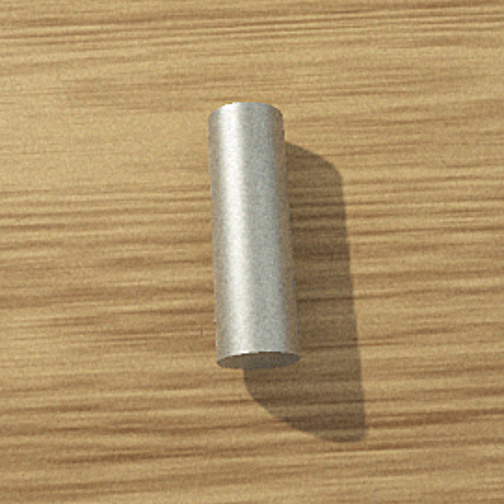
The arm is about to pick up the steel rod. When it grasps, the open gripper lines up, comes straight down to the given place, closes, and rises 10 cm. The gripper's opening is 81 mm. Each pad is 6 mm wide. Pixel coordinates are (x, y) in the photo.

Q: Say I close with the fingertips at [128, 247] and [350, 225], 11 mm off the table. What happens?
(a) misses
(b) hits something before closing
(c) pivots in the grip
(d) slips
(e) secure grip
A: e
